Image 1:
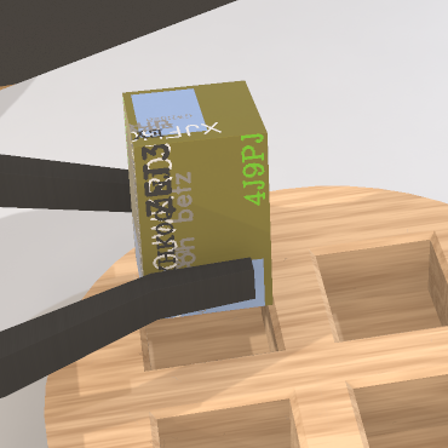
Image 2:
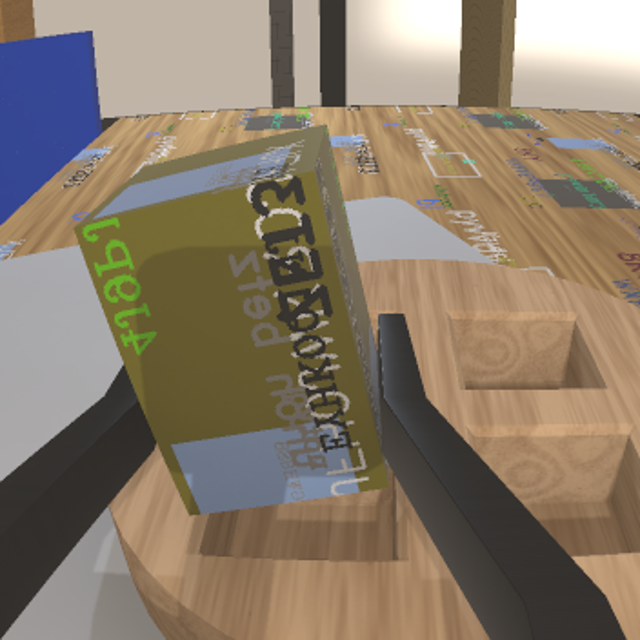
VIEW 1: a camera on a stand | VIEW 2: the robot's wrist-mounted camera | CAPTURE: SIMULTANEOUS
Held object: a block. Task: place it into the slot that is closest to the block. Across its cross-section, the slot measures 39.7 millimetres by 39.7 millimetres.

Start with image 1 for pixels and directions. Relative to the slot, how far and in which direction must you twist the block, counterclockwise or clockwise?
Twist it 2° clockwise.

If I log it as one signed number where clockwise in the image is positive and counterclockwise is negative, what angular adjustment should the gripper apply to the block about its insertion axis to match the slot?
2°

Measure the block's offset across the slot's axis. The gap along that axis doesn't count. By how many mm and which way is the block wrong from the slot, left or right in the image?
0.6 mm left

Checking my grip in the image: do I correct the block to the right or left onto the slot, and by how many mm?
Right, 0.6 mm

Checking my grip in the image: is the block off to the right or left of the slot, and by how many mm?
Left, 0.6 mm

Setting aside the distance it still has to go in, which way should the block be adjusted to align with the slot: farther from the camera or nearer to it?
Nearer

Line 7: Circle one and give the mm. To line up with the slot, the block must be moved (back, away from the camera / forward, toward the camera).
Forward, toward the camera, 1.4 mm

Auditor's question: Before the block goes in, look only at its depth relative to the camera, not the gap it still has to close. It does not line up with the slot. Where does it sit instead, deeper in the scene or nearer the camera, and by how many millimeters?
Deeper in the scene, 1.4 mm

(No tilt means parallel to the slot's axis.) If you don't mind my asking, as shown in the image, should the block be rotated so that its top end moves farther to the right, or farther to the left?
Its top end should move 2° farther to the left.

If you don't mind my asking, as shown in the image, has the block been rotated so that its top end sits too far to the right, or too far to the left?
Its top end sits 2° too far to the right.

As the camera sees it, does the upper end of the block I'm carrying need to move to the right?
No

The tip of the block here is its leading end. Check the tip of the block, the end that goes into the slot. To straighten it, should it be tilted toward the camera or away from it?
Away from it
